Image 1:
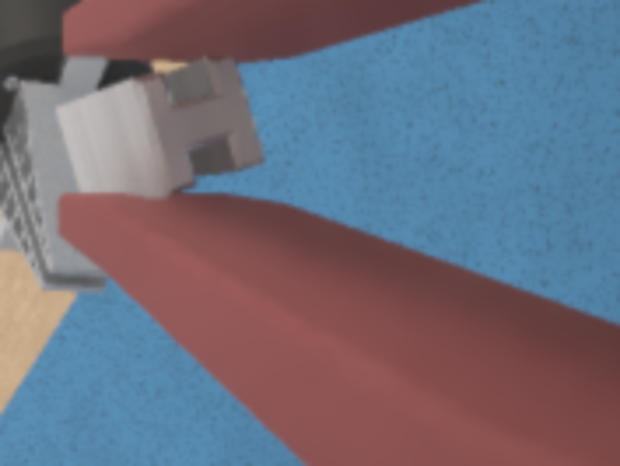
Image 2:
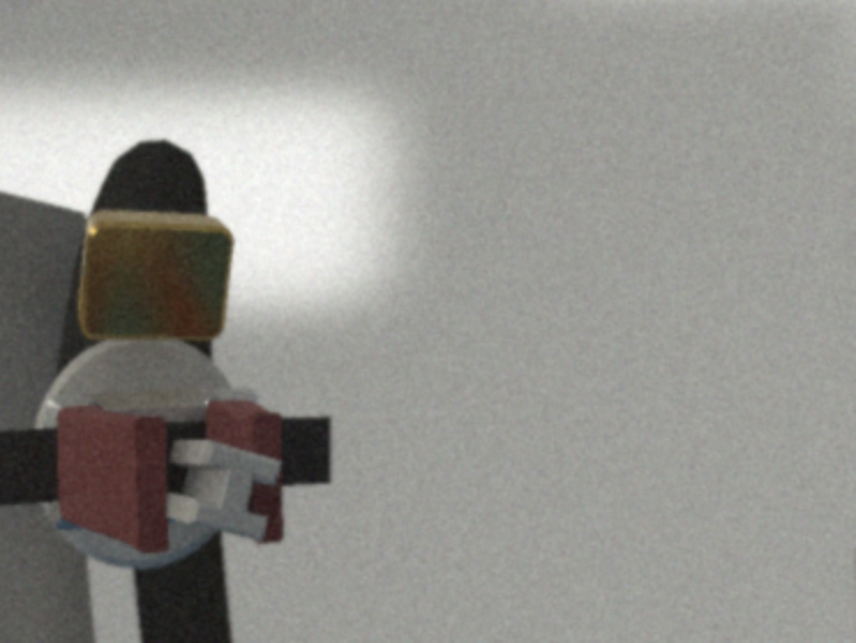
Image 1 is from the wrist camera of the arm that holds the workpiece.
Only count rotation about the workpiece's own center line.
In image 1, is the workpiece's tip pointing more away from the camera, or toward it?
Away
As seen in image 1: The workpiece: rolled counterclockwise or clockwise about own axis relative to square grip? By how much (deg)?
Counterclockwise, 17°
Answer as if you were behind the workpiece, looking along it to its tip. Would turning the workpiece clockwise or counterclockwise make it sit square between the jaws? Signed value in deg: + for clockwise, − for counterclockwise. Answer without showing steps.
17
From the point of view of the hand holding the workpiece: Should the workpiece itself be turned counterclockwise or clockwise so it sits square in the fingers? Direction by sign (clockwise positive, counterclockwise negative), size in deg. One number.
17
